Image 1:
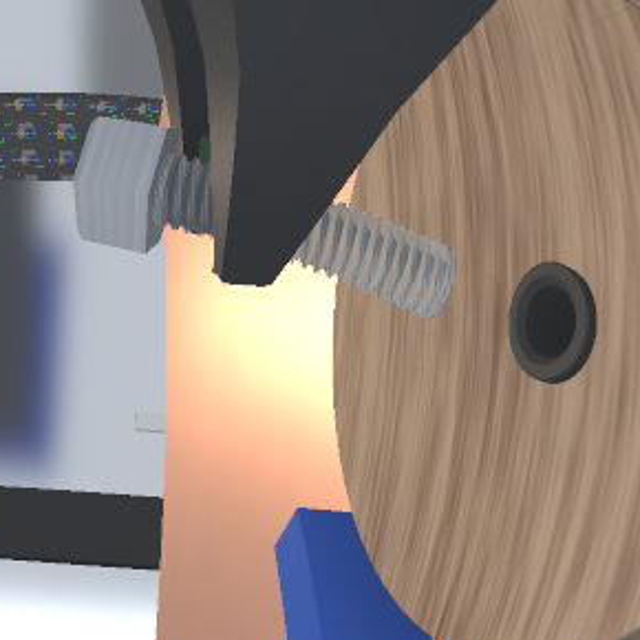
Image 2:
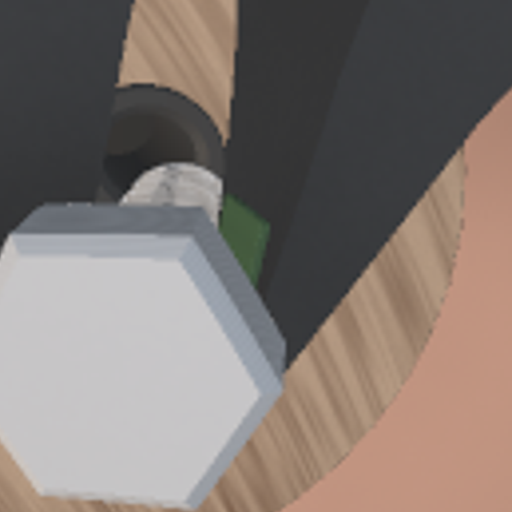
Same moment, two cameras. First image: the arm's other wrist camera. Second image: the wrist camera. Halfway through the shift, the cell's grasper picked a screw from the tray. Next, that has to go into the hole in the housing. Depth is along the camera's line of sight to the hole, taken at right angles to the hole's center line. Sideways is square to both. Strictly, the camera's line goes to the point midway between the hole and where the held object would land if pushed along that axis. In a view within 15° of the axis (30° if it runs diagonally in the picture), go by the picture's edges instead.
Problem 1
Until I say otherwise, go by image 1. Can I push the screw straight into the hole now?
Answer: No. Tilt the screw's tail end 8 deg toward the bottom of the picture and 16 deg toward the viewer, pivoting on its tip. Move the screw 0.5 mm toward the top of the picture and 0.8 mm toward the viewer. Then guide it straight in.
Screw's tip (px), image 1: [439, 283]
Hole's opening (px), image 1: [544, 319]
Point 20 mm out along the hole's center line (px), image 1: [457, 286]
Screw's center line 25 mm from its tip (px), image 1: [279, 220]
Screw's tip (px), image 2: [184, 212]
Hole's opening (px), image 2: [150, 159]
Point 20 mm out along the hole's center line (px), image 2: [184, 199]
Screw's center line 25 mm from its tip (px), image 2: [158, 269]
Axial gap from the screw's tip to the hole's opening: 22.9 mm
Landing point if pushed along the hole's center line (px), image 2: [145, 164]
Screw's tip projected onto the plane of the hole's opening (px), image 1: [541, 321]
